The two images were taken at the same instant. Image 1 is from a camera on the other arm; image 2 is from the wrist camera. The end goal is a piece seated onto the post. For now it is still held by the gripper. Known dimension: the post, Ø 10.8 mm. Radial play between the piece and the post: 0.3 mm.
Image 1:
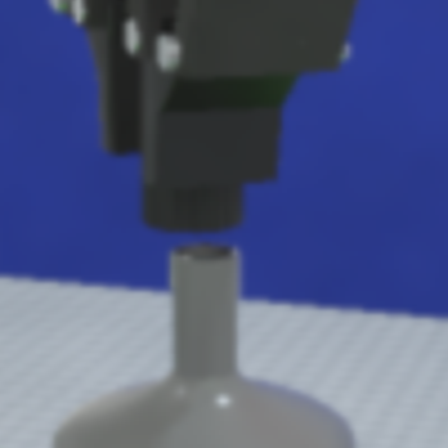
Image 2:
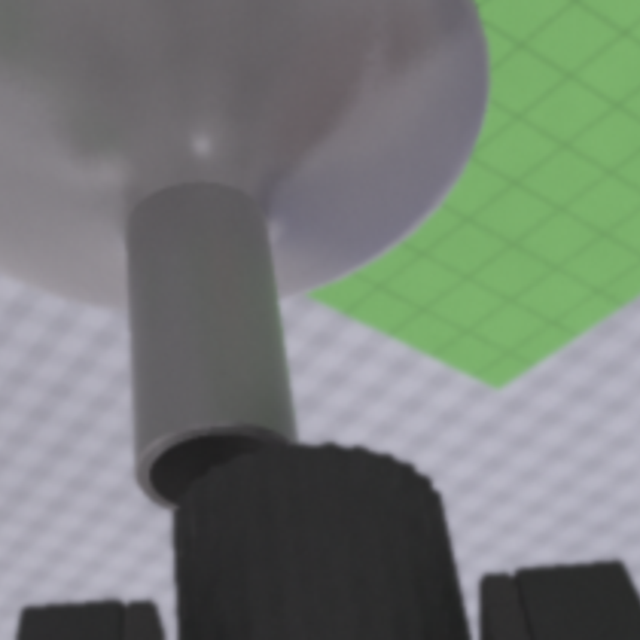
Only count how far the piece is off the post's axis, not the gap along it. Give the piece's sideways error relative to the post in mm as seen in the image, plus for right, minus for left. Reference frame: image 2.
+5.1 mm

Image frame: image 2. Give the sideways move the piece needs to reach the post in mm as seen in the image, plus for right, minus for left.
-5.1 mm
